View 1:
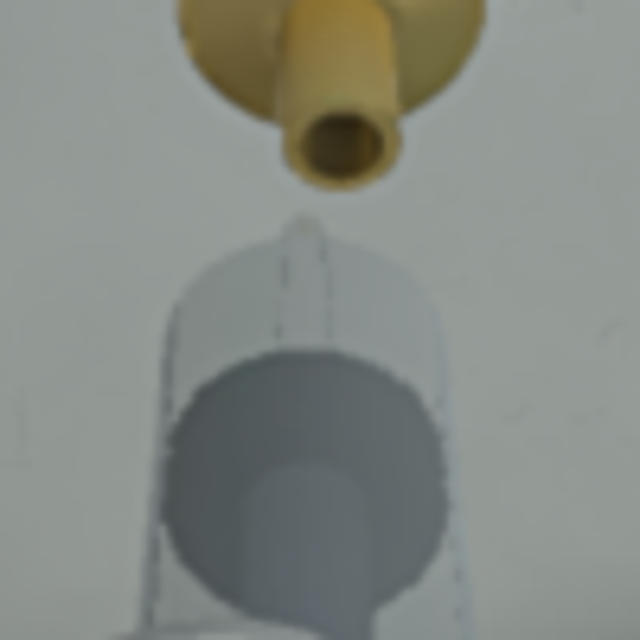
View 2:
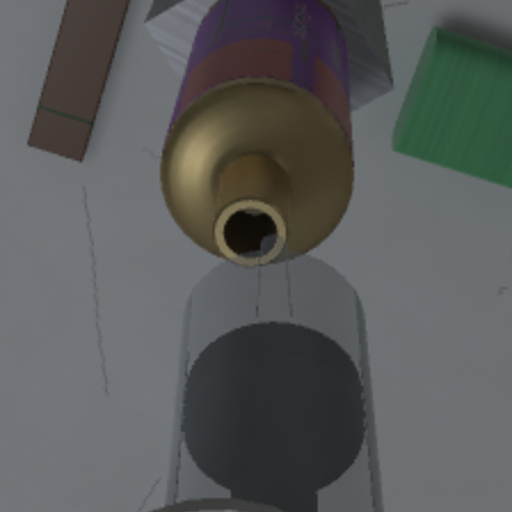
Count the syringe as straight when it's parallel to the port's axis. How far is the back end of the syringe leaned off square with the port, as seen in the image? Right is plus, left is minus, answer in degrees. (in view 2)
2°
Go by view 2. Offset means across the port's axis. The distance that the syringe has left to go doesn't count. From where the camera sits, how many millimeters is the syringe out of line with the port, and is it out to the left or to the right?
3.3 mm, to the right
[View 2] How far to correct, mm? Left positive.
3.3 mm
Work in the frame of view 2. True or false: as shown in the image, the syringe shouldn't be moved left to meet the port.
False
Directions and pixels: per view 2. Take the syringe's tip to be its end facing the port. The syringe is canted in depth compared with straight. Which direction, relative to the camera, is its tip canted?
Toward the camera
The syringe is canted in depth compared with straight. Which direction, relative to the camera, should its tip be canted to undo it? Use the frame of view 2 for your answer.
Away from the camera
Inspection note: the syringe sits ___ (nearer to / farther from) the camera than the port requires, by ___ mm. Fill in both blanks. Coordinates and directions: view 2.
Nearer to, 2.4 mm
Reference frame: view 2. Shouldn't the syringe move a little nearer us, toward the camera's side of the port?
No
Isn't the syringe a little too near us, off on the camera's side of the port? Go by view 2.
Yes
